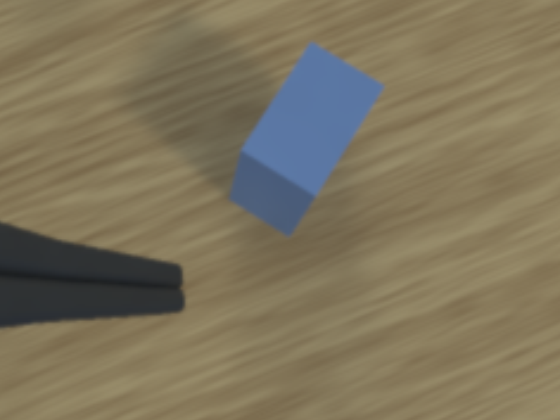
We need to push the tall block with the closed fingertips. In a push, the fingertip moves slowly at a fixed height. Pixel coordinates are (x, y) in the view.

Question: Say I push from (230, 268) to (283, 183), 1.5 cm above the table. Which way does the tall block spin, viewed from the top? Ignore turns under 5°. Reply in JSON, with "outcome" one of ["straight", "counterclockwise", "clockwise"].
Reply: {"outcome": "straight"}
